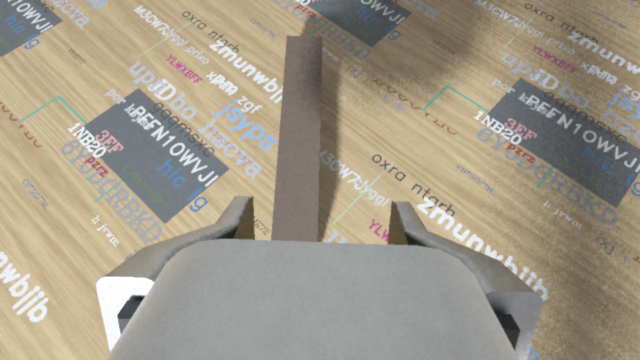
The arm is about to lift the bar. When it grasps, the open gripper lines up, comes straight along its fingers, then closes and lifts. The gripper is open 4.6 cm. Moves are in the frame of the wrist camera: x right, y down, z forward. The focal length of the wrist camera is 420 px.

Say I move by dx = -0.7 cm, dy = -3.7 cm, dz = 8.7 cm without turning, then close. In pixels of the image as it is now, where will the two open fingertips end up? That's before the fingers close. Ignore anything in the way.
(266, 139) and (350, 142)

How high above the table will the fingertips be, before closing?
3.0 cm

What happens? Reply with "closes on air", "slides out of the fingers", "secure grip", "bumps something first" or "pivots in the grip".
secure grip
